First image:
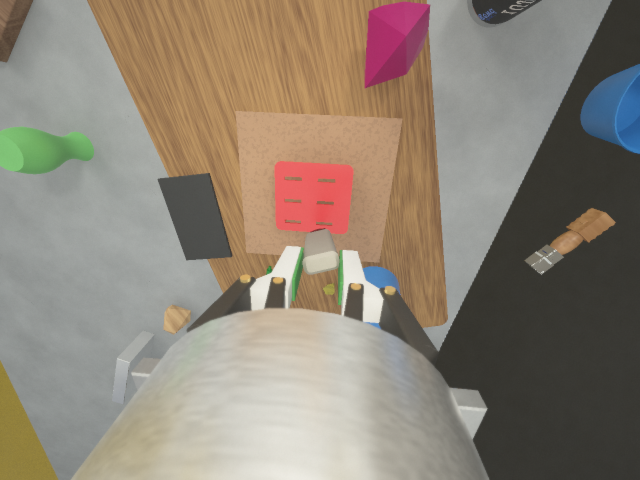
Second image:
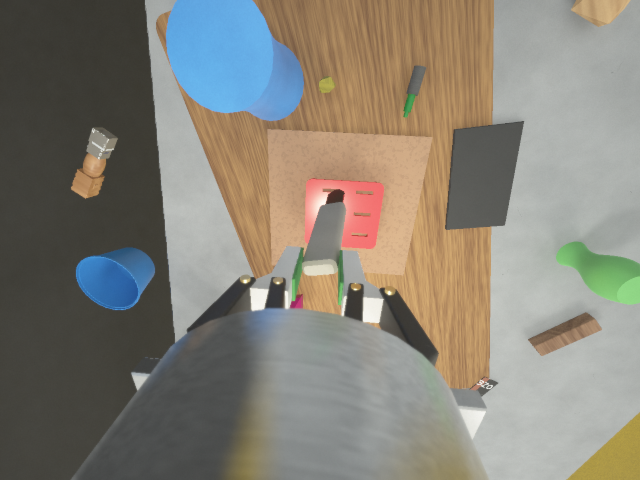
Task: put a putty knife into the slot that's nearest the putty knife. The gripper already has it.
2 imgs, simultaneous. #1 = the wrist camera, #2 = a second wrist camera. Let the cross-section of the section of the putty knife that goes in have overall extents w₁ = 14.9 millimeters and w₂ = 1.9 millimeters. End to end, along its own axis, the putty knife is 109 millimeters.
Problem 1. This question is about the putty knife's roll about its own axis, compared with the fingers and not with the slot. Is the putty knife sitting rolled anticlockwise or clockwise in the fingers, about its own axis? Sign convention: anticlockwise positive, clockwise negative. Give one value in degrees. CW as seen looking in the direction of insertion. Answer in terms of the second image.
16
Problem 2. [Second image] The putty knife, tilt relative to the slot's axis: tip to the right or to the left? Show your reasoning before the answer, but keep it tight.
Tip at [337, 190]
50 mm back along its center line: [330, 217]
If it were straight, that would be at [337, 205]
The difference has a component of 5.8 px to the left
At about 1.34 px/mm, that's 5.8 / 1.34 = 4.3 mm
Its tail end leans asin(4.3 / 50) = 5° that way, so its tip points to the right
Answer: right
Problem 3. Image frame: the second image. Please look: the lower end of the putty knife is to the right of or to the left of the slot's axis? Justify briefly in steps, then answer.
Tip at [337, 190], slot at [331, 190]
Gap along the axis ≈ 8.5 mm
Pushed straight in, it lands at [337, 187]
Its miss has a component of 5.9 px to the right
Scale that way ≈ 1.06 px/mm
Offset = 5.9 / 1.06 = 5.6 mm
Answer: right
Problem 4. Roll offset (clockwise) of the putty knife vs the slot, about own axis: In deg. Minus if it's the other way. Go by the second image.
-16
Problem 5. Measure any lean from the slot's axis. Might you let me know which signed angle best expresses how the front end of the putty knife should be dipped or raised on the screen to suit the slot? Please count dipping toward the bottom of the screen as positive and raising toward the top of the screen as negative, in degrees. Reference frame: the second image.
+12°
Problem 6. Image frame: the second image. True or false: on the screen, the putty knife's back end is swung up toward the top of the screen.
False
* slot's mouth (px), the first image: [324, 223]
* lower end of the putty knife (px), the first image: [317, 229]
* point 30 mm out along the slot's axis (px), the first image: [322, 235]
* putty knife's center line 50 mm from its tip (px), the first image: [319, 240]
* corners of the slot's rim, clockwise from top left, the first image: [315, 221], [332, 222], [332, 226], [315, 225]
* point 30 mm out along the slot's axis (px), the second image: [330, 199]
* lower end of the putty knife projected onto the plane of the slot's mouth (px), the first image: [318, 226]
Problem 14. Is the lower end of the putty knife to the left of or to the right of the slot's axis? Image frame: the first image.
left
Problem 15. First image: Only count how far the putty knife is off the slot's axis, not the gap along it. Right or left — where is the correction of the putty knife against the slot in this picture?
Right
